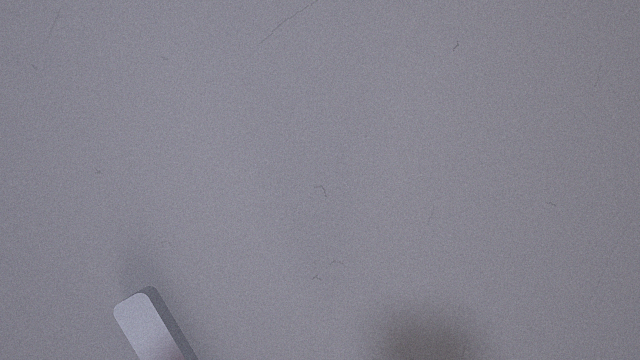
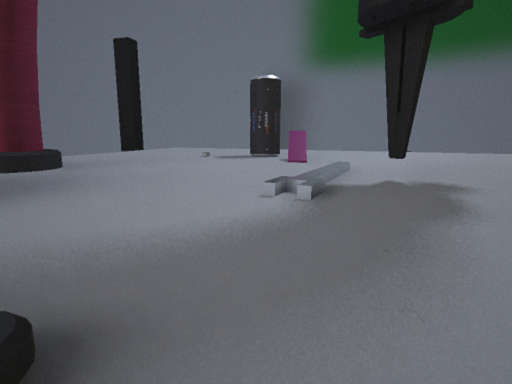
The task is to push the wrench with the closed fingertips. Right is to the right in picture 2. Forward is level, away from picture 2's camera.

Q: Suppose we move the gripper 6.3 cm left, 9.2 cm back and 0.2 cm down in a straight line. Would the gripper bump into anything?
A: No
